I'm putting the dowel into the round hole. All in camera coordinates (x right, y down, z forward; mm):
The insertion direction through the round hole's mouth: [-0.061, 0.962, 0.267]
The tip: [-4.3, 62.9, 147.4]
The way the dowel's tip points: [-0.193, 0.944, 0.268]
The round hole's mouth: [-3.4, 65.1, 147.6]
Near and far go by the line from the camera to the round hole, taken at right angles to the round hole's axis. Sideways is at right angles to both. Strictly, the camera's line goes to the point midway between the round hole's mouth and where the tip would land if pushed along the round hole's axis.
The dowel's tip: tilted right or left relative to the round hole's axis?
Left
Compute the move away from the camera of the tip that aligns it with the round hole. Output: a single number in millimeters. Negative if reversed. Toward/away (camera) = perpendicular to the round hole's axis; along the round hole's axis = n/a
-0.4
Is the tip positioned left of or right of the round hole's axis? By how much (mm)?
1.1 mm left
